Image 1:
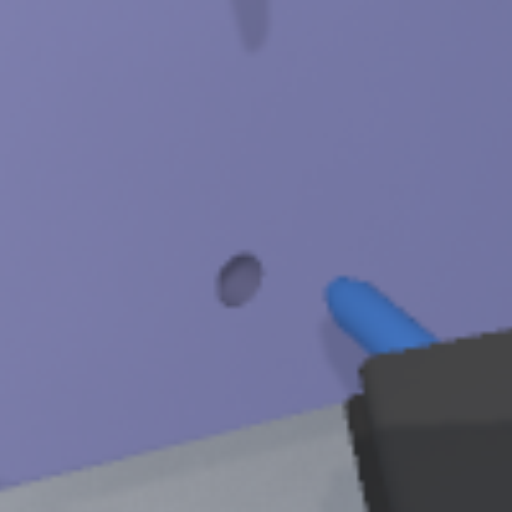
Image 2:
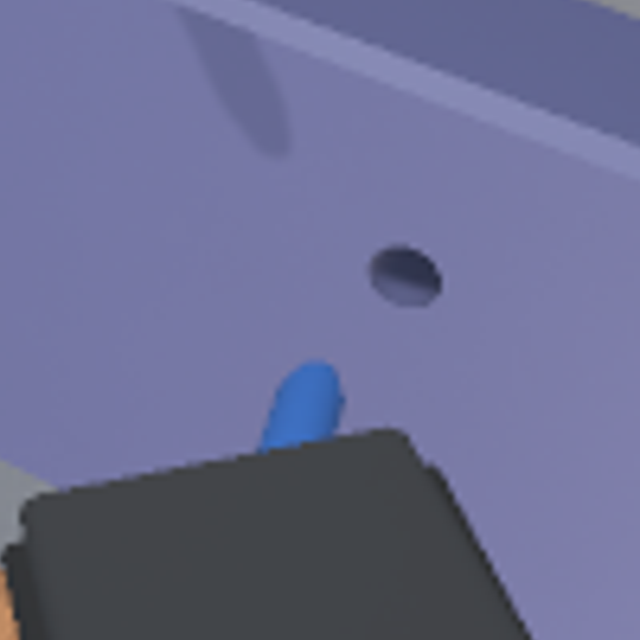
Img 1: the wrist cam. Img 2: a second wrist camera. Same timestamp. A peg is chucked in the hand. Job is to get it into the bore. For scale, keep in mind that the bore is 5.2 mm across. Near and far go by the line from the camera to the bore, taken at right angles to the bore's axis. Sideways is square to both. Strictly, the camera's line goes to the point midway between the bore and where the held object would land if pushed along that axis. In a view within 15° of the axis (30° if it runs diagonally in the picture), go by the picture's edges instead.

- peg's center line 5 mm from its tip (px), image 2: [304, 418]
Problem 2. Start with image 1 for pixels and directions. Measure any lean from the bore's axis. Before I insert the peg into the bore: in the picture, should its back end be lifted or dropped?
Lifted
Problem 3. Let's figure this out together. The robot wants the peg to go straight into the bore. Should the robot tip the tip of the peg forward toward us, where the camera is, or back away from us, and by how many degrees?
Forward toward us, 4.8 degrees.
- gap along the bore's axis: 1.1 cm
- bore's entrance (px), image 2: [404, 277]
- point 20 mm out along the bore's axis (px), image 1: [396, 367]
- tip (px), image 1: [338, 291]
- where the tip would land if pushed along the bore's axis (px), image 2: [368, 294]
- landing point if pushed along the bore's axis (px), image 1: [259, 249]
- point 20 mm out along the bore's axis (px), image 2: [304, 442]
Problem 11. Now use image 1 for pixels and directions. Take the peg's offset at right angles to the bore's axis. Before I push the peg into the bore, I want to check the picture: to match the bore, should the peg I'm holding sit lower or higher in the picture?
lower
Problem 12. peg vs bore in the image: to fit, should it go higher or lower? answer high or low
low
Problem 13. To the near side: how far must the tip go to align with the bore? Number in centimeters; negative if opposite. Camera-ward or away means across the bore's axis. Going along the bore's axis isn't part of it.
0.0
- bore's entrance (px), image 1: [239, 280]
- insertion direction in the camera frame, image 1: [-0.55, -0.29, 0.79]
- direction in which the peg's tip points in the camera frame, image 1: [-0.41, -0.39, 0.83]
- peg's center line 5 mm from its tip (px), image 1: [371, 319]
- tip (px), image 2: [317, 377]
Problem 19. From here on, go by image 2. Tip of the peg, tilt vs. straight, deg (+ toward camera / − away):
-6.5°
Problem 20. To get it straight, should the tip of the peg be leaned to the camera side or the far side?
Lean it 6.5° to the camera side.
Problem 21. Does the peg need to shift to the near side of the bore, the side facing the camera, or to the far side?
near
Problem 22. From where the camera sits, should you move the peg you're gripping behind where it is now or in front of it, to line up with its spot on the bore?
In front
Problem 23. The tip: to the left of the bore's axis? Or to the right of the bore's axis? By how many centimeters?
0.1 cm left
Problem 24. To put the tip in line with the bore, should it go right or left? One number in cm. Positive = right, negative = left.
0.1
